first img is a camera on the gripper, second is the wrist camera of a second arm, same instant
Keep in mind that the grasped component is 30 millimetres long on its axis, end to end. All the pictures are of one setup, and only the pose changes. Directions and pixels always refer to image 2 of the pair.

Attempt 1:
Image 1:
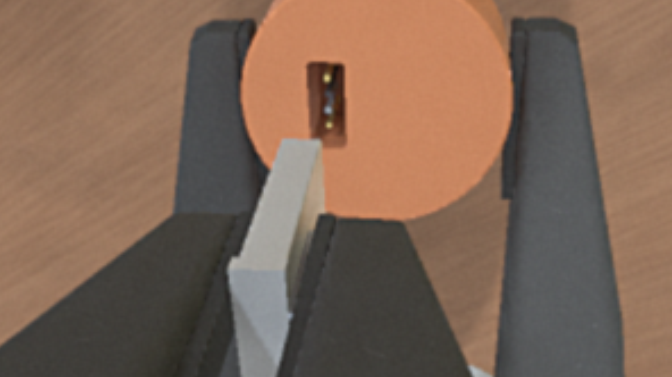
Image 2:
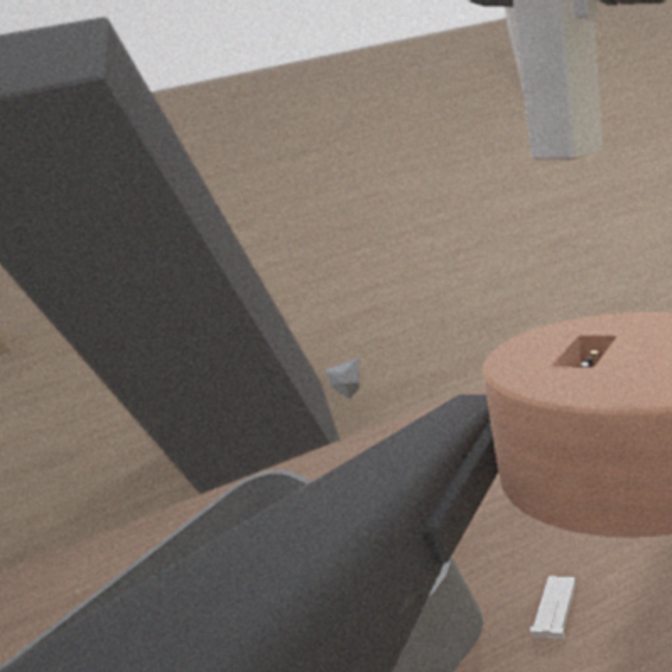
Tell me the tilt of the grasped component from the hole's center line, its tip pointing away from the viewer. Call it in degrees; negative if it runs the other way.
0.5
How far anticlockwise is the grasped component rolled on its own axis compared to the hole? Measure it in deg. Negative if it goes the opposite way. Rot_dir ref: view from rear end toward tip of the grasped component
0.0
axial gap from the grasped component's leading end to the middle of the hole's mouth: 23.6 mm

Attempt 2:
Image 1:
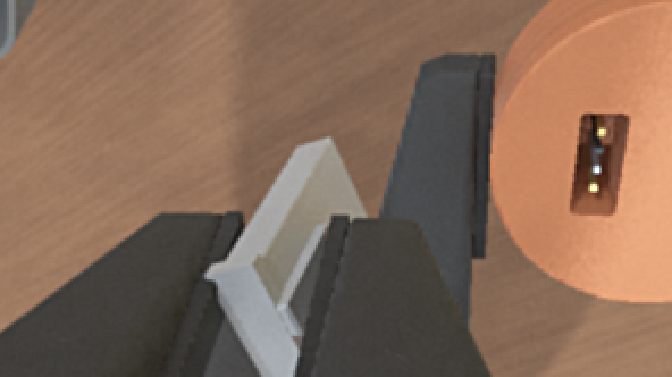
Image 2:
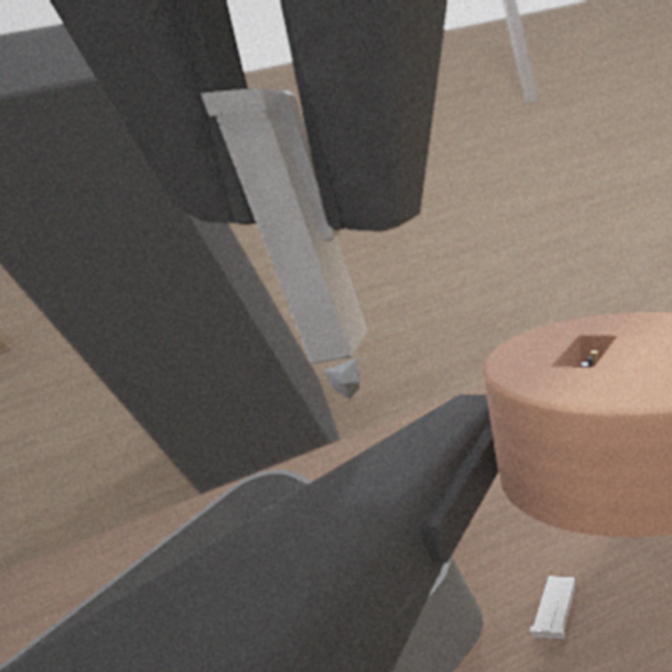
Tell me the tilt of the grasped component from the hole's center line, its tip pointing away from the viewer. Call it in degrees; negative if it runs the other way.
-2.1
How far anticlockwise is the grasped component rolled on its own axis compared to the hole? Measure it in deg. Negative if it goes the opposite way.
22.1
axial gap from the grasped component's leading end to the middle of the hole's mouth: 0.7 mm
